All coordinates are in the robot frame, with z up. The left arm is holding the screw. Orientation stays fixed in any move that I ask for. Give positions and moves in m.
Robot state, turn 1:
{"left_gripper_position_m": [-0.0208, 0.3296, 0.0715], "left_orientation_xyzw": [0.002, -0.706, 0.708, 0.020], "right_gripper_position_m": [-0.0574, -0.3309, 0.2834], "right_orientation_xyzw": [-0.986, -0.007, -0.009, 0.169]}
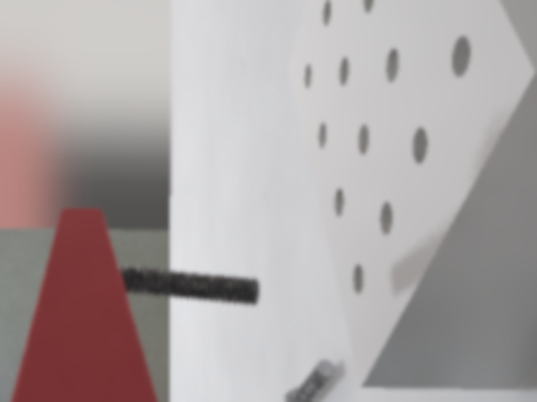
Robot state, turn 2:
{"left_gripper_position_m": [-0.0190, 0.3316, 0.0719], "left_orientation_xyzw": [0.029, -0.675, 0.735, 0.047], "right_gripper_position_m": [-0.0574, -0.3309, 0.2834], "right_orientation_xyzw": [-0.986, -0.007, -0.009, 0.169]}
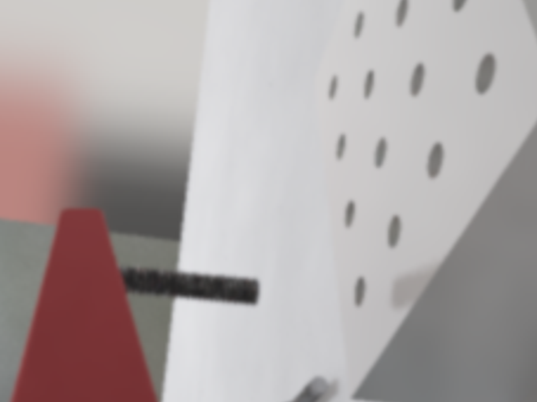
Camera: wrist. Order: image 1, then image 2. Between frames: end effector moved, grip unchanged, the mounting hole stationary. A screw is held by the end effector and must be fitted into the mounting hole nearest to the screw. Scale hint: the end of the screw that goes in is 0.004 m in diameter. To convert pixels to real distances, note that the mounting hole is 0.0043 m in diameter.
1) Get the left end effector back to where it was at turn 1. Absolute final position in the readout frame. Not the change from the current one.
[-0.0208, 0.3296, 0.0715]
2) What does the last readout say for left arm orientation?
[0.029, -0.675, 0.735, 0.047]
